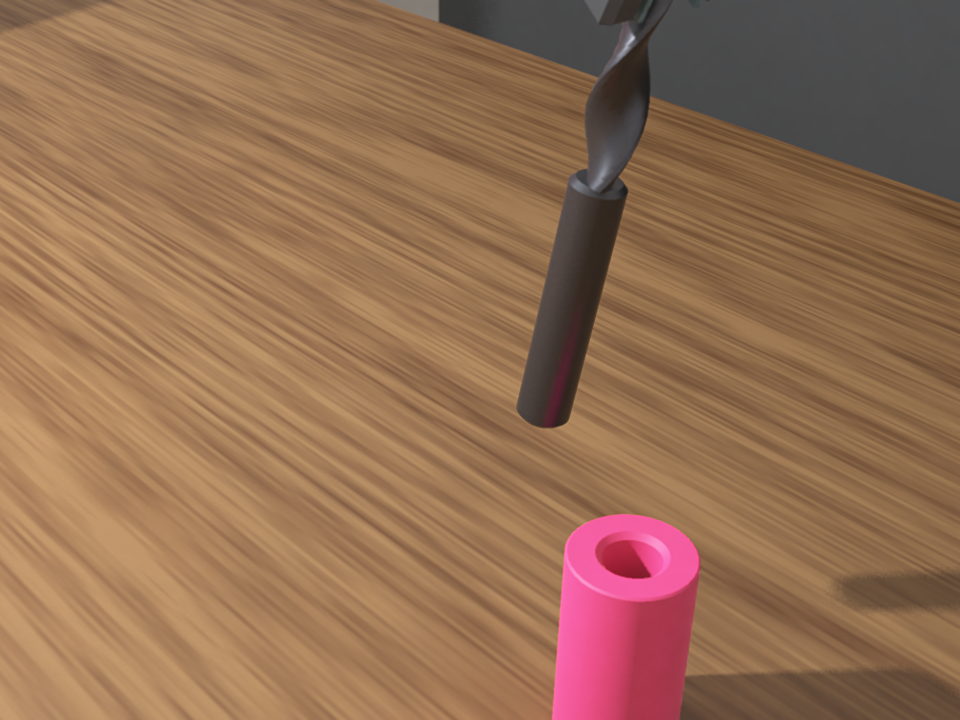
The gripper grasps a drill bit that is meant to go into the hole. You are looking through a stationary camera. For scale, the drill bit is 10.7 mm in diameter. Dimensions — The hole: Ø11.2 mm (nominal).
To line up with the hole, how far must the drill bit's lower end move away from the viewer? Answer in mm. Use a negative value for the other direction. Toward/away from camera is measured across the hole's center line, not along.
-29.4
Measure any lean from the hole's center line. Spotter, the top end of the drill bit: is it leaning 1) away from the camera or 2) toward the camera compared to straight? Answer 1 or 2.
2
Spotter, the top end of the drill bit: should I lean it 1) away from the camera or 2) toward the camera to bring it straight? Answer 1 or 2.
1
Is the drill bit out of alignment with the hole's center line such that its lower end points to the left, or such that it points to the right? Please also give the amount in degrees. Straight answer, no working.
Left, 9°
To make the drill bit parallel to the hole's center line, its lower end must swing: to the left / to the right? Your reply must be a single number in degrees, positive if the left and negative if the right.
-9
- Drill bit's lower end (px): (542, 415)
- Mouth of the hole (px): (632, 554)
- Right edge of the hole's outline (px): (664, 557)
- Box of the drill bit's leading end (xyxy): [520, 402, 563, 428]
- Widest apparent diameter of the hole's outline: 63 px
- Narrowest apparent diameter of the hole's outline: 39 px
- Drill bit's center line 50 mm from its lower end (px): (598, 186)
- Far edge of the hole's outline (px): (633, 535)
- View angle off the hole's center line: 52°
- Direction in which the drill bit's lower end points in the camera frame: [-0.17, 0.82, 0.54]
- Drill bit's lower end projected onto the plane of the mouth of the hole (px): (539, 452)
